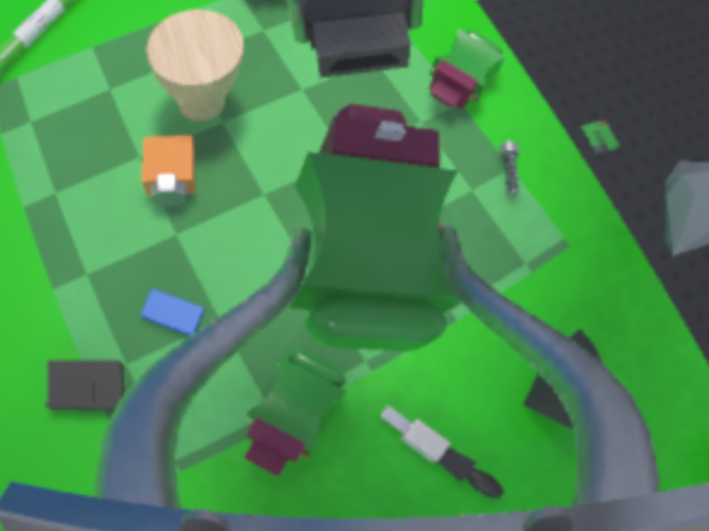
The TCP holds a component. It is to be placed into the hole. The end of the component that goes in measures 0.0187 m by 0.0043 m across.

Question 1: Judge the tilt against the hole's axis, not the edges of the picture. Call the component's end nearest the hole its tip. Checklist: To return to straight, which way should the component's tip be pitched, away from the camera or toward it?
The tip should be pitched 5° toward the camera.
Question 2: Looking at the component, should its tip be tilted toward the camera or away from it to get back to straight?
toward
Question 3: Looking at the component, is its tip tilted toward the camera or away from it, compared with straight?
away
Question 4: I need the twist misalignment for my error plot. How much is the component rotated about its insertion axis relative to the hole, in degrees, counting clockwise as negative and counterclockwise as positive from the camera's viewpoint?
-16°
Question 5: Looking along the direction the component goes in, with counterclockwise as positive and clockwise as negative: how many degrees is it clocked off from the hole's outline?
-16°
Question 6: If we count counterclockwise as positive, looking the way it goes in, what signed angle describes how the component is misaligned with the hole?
-16°
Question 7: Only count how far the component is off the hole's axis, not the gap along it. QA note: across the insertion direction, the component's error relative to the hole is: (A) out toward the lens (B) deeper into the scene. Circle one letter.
A
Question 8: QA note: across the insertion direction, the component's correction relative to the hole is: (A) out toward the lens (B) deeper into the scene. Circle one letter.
B
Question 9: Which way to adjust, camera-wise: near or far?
Far.
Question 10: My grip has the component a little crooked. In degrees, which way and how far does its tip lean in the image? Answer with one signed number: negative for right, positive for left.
-8°
